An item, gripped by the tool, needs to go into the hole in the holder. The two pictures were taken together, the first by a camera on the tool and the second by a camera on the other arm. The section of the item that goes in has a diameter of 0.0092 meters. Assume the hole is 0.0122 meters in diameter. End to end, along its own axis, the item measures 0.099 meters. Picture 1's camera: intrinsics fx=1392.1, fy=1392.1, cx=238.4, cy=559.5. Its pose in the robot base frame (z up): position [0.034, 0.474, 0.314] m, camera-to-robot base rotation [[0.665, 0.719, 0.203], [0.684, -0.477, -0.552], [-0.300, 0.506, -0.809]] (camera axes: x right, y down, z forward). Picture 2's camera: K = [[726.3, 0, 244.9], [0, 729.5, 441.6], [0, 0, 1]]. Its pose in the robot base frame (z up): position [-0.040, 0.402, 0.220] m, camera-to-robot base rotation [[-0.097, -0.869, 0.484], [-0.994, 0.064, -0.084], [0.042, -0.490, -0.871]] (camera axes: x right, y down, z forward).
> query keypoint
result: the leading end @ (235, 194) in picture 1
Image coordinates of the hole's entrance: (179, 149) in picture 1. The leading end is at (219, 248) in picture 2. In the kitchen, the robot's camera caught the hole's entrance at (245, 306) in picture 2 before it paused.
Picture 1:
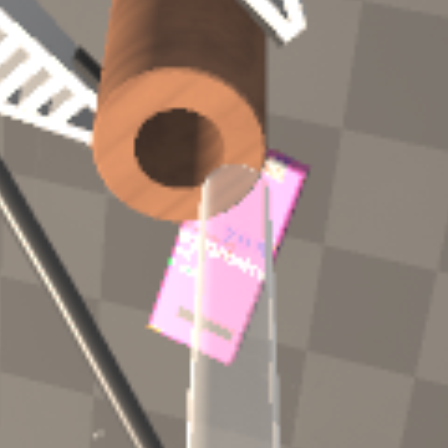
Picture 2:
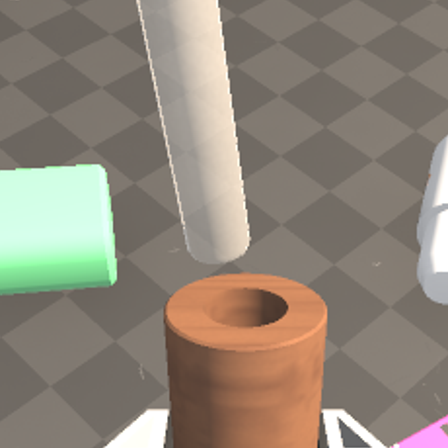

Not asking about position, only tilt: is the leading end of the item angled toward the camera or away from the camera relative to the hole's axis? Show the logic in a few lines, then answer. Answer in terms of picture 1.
If it were straight, the item would be seen about 34° from end-on
It's seen about 23° from end-on
Its tail end leans 34 - 23 = 11° toward the camera, so its leading end points away from the camera
Answer: Away
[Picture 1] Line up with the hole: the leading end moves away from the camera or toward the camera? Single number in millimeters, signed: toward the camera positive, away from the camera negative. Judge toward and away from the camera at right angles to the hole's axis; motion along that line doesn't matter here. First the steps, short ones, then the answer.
Picture 1: leading end at (235, 194), hole at (179, 149)
Picture 2: leading end at (219, 248), hole at (245, 306)
Let g be the gap along the axis, d the offset away from picture 1's camera, and s the offset to the right in picture 1
s ≈ 7.7 mm
In picture 1 it looks 5.0 mm out along the axis: 0.53 g + 0.84 d - 0.03 s = 5.0
In picture 2 it looks 8.3 mm out along the axis: 0.89 g + 0.32 d + 0.31 s = 8.3
Solving: g = 5.7 mm, d = 2.6 mm
Answer: 2.6
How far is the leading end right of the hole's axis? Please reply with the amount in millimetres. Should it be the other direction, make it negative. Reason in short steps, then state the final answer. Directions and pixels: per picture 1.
Leading end at (235, 194), hole at (179, 149)
Gap along the axis ≈ 5.7 mm
Pushed straight in, it lands at (236, 169)
Its miss has a component of 57.7 px right
Scale that way ≈ 7.46 px/mm
Offset = 57.7 / 7.46 = 7.7 mm
Answer: 7.7
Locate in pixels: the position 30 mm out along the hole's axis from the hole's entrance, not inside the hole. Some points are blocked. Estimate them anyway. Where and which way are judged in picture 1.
(169, 289)
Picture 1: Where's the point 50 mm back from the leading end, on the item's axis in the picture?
(233, 390)
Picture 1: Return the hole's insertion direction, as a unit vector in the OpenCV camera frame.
[0.01, -0.75, 0.66]
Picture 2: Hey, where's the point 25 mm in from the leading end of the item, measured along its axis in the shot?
(188, 65)
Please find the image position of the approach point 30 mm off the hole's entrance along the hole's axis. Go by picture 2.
(245, 73)
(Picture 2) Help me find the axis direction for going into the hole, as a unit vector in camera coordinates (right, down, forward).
[0.00, 0.80, 0.61]
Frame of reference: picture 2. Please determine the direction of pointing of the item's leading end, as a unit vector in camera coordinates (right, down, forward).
[0.13, 0.70, 0.70]
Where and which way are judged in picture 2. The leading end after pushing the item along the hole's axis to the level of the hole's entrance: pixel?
(220, 284)
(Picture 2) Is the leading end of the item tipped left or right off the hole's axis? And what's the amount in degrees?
Right, 7°
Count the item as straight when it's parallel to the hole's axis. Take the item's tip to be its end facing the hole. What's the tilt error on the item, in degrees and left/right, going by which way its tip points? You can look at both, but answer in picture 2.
7° right
